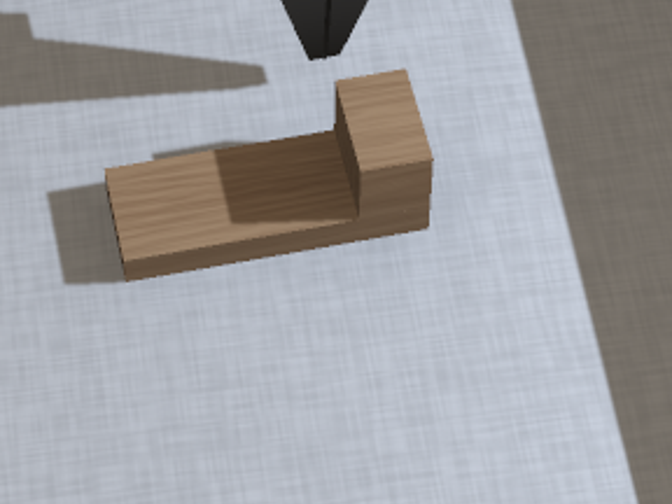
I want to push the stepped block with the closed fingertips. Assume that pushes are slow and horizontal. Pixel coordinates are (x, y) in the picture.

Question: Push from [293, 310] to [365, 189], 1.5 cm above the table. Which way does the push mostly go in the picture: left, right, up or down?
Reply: up

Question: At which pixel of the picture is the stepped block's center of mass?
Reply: [305, 180]

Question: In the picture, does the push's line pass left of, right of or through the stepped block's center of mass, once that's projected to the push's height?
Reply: Right of it

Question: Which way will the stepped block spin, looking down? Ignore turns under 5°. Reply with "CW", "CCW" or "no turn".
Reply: CCW
